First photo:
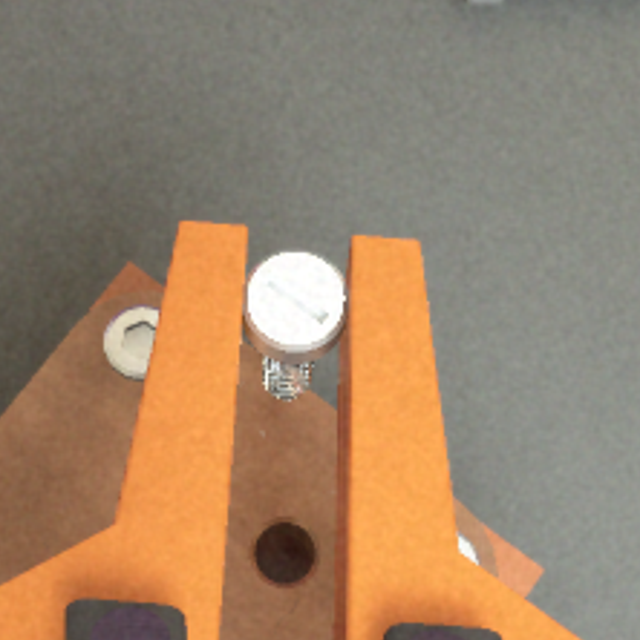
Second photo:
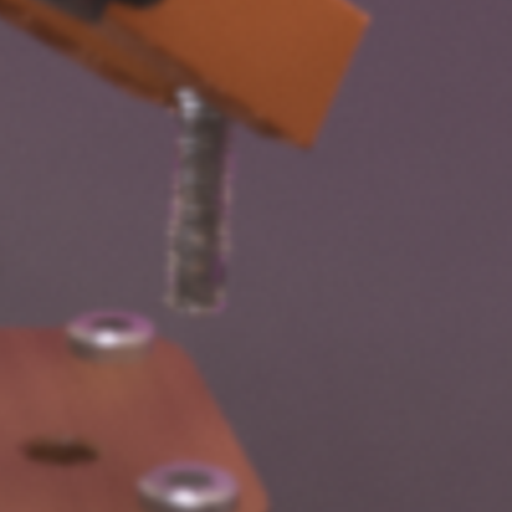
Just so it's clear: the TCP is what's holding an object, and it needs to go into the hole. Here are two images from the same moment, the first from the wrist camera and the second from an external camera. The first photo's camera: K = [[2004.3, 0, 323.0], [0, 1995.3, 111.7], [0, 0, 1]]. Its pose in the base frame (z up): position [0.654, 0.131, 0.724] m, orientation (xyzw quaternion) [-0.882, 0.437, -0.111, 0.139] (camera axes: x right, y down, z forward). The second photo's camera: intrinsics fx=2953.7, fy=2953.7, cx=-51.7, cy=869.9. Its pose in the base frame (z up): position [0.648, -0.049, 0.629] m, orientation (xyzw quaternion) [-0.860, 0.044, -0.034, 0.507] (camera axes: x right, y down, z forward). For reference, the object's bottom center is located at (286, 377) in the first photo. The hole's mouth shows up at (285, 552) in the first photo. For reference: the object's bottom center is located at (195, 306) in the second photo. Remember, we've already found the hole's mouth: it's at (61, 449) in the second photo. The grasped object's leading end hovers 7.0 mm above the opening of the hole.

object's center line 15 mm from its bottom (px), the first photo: (292, 326)
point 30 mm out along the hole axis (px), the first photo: (309, 492)
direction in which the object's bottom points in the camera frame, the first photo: [-0.05, 0.37, 0.93]
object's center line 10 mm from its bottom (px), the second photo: (203, 161)
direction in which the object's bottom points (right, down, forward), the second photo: [-0.02, 0.89, 0.45]
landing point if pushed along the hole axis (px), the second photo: (189, 404)
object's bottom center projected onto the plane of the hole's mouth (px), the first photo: (281, 395)
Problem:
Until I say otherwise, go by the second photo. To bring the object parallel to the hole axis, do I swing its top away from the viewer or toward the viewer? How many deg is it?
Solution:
toward, 2°
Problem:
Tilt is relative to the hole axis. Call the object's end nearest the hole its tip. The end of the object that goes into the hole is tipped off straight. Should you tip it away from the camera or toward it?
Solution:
away
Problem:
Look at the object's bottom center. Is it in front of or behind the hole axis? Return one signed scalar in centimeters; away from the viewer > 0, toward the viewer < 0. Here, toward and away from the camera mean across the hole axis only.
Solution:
0.97
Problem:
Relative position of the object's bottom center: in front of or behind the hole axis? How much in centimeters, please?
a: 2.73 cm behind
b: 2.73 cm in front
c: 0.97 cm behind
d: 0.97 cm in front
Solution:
c
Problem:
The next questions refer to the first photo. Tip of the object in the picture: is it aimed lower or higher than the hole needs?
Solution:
lower
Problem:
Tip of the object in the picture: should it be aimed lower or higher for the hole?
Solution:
higher
